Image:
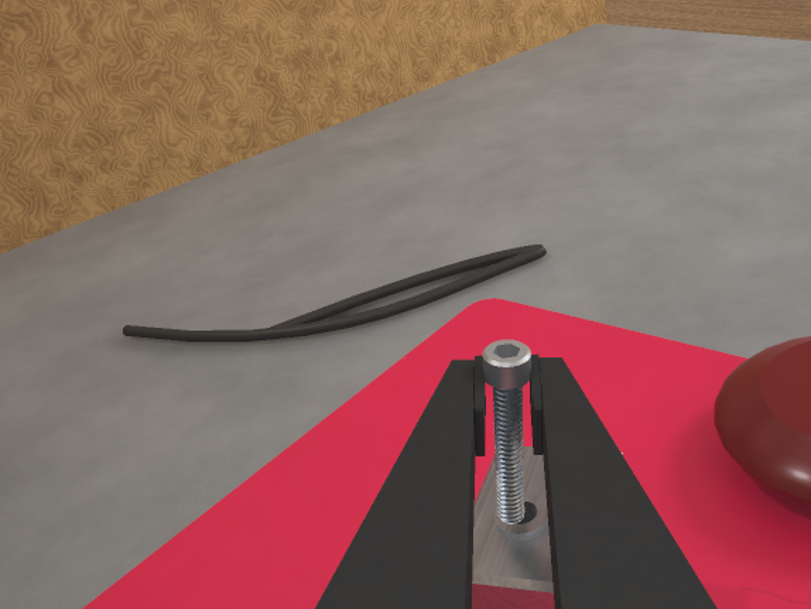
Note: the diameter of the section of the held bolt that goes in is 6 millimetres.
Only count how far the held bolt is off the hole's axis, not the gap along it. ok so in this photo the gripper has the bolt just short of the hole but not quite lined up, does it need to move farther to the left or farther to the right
farther to the right
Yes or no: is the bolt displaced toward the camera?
Yes
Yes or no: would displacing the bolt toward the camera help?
No
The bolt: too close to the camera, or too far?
Too close
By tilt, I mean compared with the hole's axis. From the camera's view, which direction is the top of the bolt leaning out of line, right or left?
Right
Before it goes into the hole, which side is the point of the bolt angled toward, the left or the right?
It's angled toward the left.
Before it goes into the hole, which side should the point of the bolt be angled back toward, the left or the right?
It should be angled back toward the right.
